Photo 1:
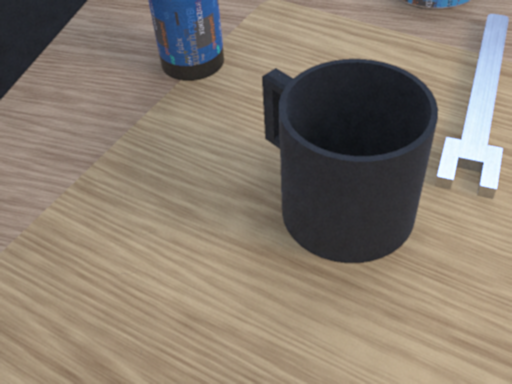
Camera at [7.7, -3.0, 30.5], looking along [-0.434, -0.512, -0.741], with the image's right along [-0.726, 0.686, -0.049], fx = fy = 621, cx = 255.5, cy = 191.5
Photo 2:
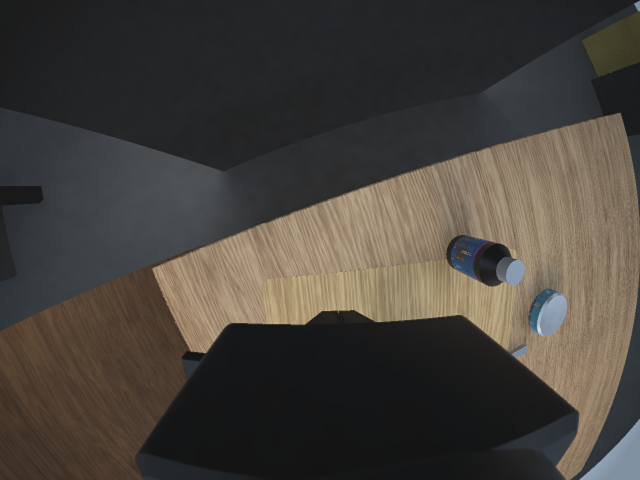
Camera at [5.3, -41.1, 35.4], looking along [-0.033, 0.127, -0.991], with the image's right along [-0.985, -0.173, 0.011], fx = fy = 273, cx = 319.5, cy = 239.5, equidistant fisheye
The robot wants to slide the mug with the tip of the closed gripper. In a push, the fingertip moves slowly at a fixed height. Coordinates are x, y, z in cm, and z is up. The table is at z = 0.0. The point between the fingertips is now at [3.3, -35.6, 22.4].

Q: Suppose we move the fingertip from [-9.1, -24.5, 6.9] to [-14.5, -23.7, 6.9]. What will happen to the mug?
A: It slides, and turns clockwise by about 25° (seen from above).
